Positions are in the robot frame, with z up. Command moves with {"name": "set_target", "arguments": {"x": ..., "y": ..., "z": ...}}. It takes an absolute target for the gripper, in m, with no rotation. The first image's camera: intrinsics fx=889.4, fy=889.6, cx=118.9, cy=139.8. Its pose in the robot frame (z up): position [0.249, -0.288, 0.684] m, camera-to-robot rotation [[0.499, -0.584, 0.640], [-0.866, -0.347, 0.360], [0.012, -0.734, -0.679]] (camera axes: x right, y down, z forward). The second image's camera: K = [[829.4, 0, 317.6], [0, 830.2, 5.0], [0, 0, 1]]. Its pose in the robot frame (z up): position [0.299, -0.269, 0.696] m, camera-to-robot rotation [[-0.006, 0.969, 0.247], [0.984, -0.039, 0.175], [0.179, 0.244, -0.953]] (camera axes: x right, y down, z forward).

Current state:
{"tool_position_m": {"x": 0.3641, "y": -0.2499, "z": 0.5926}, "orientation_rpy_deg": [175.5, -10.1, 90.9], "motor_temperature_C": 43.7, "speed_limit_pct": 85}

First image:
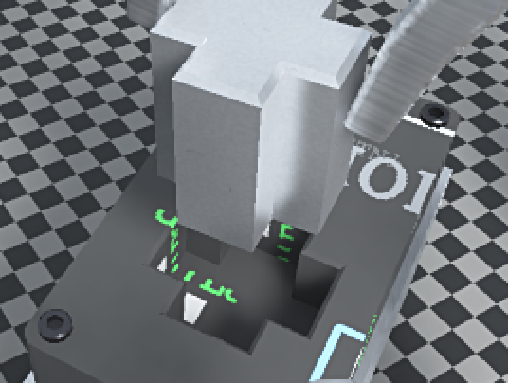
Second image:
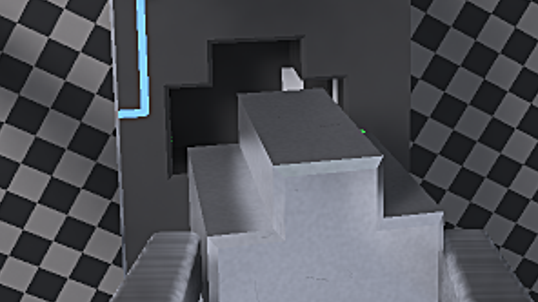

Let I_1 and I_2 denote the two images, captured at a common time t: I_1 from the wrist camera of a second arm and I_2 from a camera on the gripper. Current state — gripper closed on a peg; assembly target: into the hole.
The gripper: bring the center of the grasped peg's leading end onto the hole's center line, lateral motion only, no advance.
{"name": "set_target", "arguments": {"x": 0.3624, "y": -0.2510, "z": 0.5924}}
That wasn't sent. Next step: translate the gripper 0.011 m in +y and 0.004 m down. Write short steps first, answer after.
Now at {"x": 0.3641, "y": -0.2499, "z": 0.5926}
Move by {"x": 0.0000, "y": 0.0110, "z": -0.0040}
x: 0.3641 + 0.0000 = 0.3641
y: -0.2499 + 0.0110 = -0.2389
z: 0.5926 - 0.0040 = 0.5886
So: {"name": "set_target", "arguments": {"x": 0.3641, "y": -0.2389, "z": 0.5886}}
